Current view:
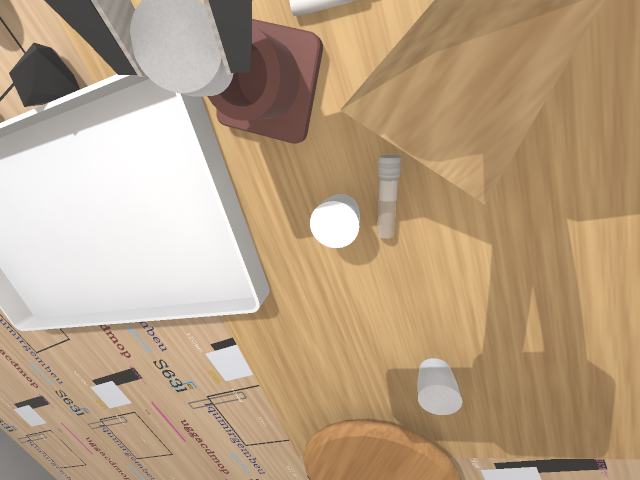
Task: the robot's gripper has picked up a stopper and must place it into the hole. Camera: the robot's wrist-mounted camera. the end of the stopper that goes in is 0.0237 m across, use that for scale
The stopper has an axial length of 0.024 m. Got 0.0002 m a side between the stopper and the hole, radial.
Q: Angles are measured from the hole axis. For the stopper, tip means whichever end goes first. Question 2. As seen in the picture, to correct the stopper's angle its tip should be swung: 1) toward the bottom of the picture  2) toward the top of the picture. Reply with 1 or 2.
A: 2
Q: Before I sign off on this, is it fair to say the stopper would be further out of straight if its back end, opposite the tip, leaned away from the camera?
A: No
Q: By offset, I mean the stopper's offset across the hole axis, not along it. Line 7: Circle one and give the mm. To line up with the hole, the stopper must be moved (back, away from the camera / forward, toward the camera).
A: Forward, toward the camera, 4.8 mm
